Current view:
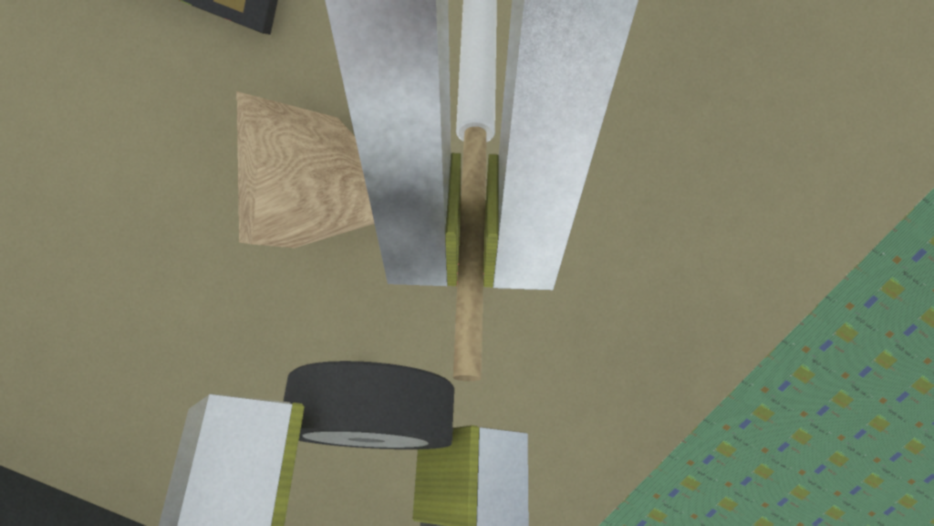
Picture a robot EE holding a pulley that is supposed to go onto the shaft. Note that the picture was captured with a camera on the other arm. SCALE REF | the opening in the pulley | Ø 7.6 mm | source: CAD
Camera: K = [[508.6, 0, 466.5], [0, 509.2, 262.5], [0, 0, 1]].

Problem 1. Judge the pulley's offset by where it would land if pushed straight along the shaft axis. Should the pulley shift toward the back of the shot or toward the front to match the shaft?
Toward the front

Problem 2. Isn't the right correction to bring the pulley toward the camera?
Yes

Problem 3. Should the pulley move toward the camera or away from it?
toward

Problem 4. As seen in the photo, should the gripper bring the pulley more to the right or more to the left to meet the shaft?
It should bring it more to the right.
